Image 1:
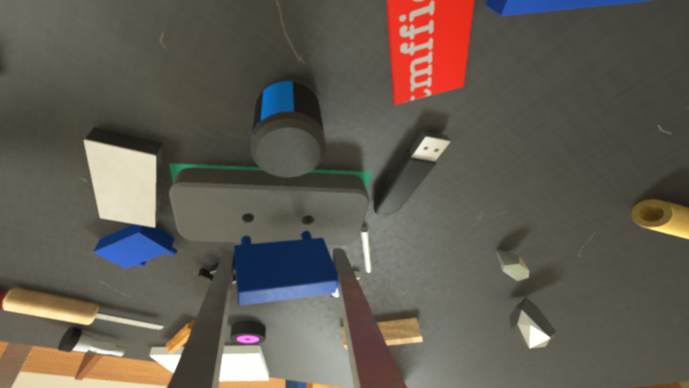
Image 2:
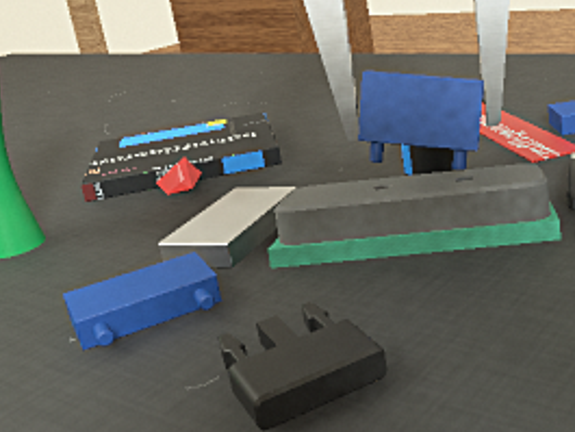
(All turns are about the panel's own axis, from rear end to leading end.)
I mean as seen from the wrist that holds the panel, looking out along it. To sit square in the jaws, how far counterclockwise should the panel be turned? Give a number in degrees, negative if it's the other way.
+6.4

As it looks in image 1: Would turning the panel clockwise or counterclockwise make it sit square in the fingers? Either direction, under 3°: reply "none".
Counterclockwise

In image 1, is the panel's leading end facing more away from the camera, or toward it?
Away

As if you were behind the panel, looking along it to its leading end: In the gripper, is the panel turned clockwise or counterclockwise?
Clockwise

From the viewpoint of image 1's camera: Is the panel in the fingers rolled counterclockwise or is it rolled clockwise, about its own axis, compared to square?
Clockwise
